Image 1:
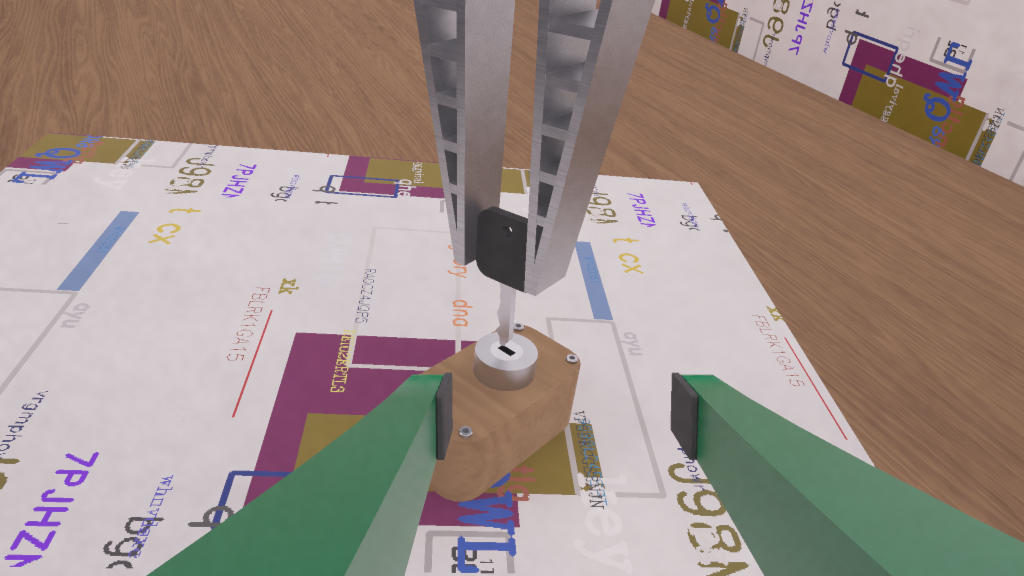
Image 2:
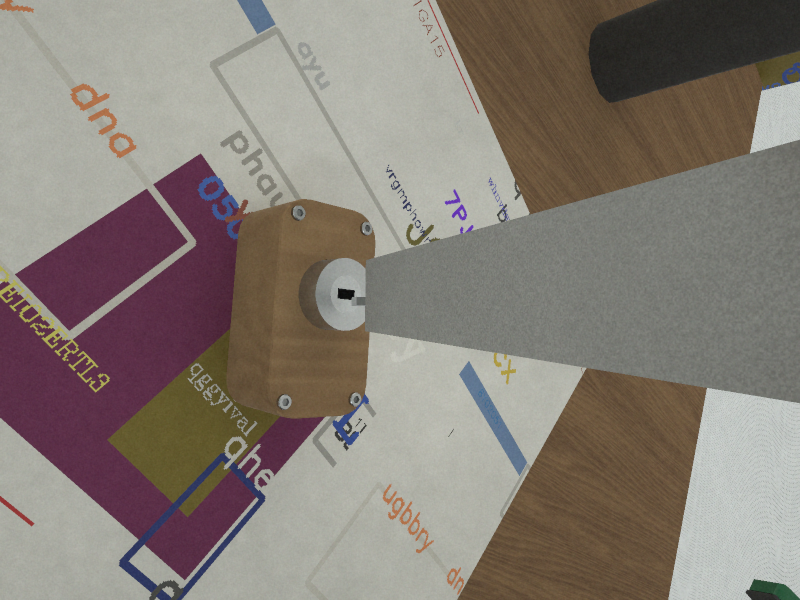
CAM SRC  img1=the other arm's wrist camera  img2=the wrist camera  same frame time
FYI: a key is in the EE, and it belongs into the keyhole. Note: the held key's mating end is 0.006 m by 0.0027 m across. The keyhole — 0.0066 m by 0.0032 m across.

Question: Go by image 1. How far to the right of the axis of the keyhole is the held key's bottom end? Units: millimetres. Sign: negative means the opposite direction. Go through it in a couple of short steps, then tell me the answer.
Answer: Leading end at (503, 343), keyhole at (506, 350)
Gap along the axis ≈ 4.4 mm
Pushed straight in, it lands at (502, 353)
Its miss has a component of 4.0 px to the left
Scale that way ≈ 2.74 px/mm
Offset = 4.0 / 2.74 = 1.5 mm
Answer: -1.5
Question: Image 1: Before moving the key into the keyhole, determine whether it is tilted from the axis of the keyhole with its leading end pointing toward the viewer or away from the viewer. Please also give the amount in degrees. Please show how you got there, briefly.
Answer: If it were straight, the key would be seen about 53° from end-on
It's seen about 56° from end-on
Its back end leans 56 - 53 = 3° away from the viewer, so its leading end points toward the viewer
Answer: 3° toward
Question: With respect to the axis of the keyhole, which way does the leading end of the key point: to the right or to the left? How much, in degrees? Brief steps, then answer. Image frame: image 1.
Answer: Leading end at (503, 343)
50 mm back along its center line: (511, 217)
If it were straight, that would be at (519, 220)
The difference has a component of 8.3 px to the left
At about 3.06 px/mm, that's 8.3 / 3.06 = 2.7 mm
Its back end leans asin(2.7 / 50) = 3° that way, so its leading end points to the right
Answer: 3° right
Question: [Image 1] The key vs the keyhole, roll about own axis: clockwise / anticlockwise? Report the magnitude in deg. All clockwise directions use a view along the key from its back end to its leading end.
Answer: 4° anticlockwise
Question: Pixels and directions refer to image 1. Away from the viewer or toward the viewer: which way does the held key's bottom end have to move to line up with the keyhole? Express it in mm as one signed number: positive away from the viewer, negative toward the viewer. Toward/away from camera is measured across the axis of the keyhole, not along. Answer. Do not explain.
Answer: 1.8
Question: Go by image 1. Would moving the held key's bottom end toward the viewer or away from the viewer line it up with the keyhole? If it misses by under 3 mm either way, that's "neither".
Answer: neither
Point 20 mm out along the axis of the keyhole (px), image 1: (512, 305)
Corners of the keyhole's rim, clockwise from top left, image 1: (497, 348), (502, 344), (516, 352), (510, 356)
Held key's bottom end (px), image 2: (354, 301)
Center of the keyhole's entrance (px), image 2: (346, 294)
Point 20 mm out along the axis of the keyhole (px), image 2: (387, 293)
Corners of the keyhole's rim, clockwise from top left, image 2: (338, 288), (354, 290), (354, 300), (337, 298)
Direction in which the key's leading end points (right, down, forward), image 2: [-0.62, 0.01, 0.78]
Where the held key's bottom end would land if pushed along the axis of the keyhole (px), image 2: (345, 301)
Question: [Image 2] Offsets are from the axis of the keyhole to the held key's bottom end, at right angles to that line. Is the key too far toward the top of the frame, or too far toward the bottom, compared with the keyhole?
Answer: Too far toward the bottom
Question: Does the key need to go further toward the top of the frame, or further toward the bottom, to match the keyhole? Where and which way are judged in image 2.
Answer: Further toward the top
